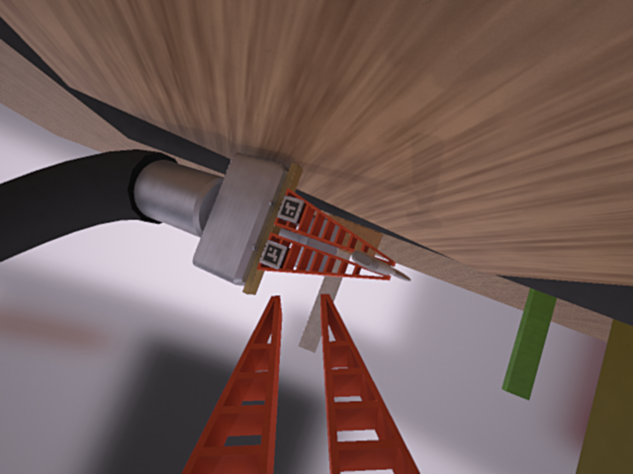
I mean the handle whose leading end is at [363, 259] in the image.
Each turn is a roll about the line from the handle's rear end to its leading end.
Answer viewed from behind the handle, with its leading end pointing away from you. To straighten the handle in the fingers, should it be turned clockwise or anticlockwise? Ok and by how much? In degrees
8° clockwise
